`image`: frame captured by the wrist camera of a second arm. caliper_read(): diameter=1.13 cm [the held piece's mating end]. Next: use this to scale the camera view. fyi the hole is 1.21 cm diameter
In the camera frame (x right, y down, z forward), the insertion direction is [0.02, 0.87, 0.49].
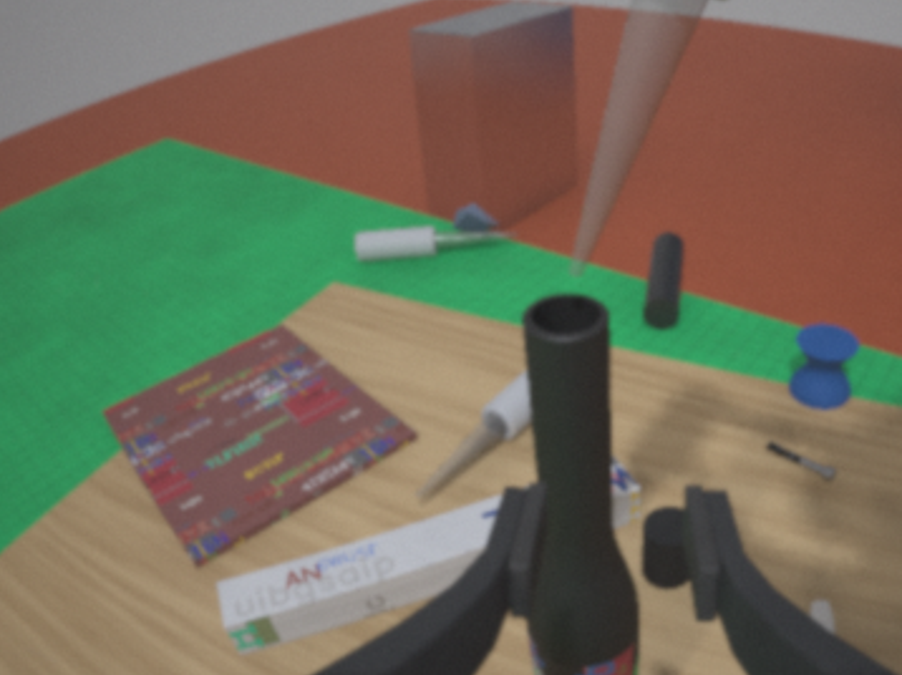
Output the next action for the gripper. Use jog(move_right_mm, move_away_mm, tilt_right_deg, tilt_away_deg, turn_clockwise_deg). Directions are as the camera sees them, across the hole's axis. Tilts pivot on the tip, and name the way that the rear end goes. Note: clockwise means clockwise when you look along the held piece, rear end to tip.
jog(-2.0, -1.4, -19, -3, 0)

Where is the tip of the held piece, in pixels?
[575, 273]

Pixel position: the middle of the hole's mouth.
[565, 314]

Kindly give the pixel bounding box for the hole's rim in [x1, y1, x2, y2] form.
[531, 296, 600, 333]

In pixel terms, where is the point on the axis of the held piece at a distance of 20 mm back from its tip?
[612, 165]

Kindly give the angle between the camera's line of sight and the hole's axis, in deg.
58

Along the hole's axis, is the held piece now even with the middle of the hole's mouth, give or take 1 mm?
No

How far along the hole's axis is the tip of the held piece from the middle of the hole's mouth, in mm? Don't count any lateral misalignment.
7.1 mm

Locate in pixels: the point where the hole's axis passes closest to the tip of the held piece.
[563, 278]

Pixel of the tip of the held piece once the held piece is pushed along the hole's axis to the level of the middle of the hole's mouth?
[577, 309]
